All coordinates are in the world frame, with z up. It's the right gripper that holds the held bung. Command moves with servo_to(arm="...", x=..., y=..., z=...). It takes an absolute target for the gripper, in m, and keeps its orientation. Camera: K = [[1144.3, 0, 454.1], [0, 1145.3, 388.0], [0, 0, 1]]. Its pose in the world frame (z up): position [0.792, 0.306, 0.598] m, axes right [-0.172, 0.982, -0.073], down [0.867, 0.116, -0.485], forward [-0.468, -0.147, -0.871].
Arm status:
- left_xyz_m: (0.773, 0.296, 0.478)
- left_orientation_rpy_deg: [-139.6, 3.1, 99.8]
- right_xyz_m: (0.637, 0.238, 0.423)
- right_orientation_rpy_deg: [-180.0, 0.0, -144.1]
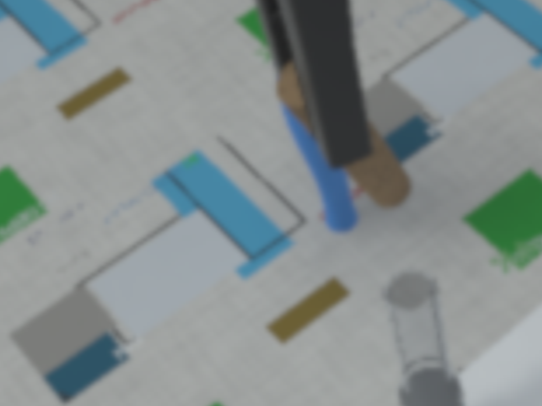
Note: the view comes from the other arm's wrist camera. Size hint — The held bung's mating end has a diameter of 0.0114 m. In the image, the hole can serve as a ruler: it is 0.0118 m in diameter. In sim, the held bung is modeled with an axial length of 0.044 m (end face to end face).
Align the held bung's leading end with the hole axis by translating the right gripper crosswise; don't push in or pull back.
servo_to(arm="right", x=0.637, y=0.238, z=0.423)
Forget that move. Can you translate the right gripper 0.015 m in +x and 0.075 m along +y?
servo_to(arm="right", x=0.652, y=0.313, z=0.423)
